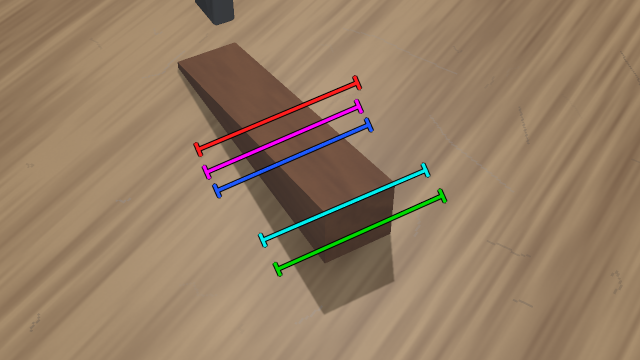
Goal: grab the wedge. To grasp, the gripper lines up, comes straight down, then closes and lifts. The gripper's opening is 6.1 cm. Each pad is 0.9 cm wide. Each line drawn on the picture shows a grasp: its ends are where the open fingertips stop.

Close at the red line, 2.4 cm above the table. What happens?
The fingers miss it, and close on air.
